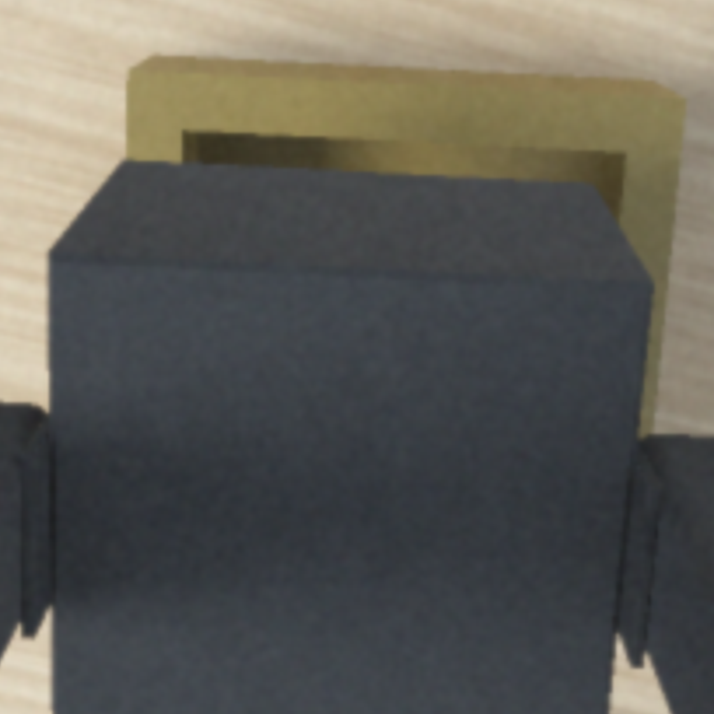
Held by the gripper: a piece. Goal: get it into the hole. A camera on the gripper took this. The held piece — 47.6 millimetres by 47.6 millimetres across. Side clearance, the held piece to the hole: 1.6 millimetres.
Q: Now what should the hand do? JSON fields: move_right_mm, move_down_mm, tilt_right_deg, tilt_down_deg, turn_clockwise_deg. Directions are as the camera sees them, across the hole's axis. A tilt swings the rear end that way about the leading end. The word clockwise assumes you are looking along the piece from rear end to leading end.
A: {"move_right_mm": 5.1, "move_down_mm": 1.4, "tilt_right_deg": 0, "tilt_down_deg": -2, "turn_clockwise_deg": 0}
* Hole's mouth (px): (392, 359)
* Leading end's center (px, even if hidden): (346, 397)
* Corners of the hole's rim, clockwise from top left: (181, 130), (626, 152), (587, 572), (174, 553)
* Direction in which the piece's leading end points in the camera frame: [0.01, -0.36, 0.93]
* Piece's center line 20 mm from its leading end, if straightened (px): (344, 445)
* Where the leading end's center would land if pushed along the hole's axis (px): (349, 348)
